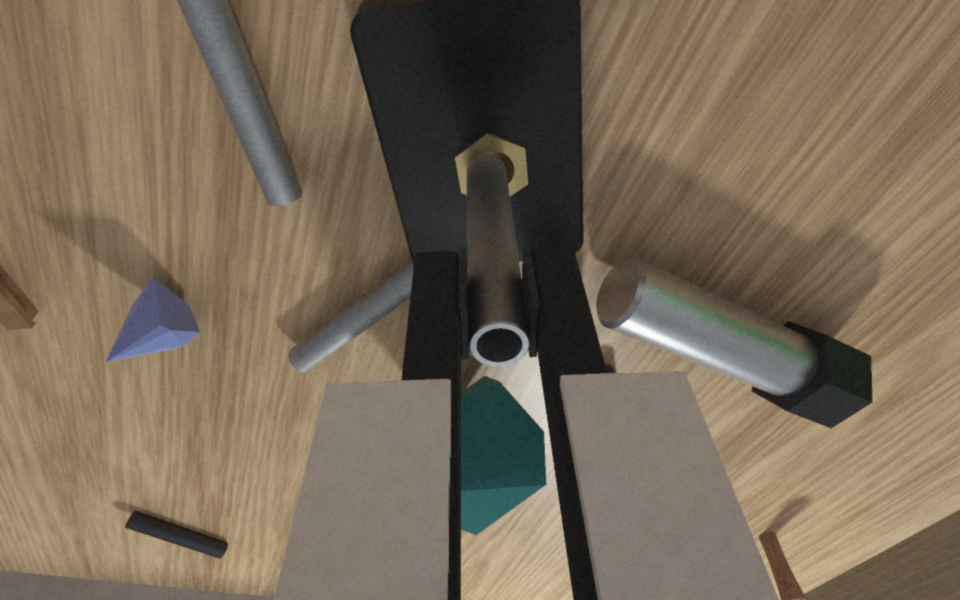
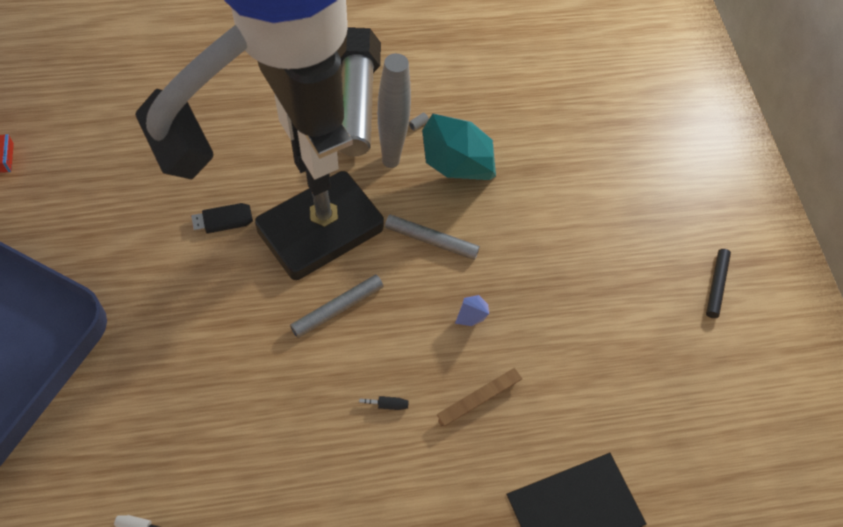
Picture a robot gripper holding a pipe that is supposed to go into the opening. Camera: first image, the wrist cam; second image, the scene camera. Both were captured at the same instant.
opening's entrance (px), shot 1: (492, 171)
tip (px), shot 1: (486, 172)
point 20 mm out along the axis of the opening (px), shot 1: (495, 206)
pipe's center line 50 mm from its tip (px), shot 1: (493, 266)
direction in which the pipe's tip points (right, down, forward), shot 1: [-0.02, -0.62, 0.79]
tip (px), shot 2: (323, 213)
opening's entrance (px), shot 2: (323, 212)
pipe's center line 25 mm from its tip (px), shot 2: (320, 197)
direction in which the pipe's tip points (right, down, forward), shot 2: [0.00, 0.46, 0.89]
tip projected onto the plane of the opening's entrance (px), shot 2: (324, 215)
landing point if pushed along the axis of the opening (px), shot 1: (486, 169)
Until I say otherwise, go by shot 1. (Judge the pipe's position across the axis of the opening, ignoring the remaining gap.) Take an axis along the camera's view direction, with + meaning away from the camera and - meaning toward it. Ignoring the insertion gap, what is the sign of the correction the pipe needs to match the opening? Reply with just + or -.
+
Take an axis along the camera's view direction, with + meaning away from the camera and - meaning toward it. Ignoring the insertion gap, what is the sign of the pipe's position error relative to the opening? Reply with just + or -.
-
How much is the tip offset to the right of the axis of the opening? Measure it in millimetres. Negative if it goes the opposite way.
-2
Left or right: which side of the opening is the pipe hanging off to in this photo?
left
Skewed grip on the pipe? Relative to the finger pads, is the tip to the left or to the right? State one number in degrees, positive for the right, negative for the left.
0.1
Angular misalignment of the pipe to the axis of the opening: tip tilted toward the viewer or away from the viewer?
away
